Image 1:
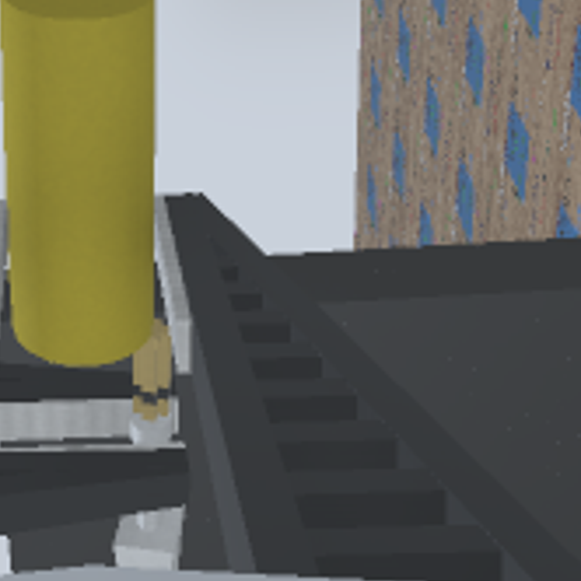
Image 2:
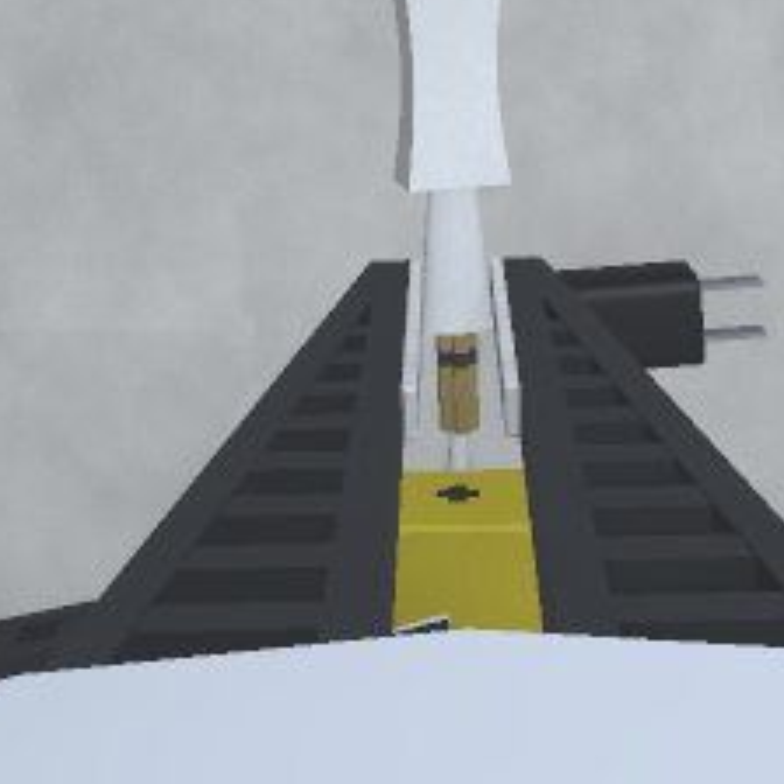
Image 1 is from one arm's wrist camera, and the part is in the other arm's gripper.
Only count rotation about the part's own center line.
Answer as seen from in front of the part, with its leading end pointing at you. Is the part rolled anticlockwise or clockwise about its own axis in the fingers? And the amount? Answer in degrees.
Clockwise, 14.5°
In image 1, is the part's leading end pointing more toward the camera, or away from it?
Toward
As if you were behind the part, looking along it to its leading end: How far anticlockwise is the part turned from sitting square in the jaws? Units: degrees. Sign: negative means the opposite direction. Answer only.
14.5
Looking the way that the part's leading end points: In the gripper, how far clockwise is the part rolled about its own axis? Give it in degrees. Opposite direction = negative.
-14.5
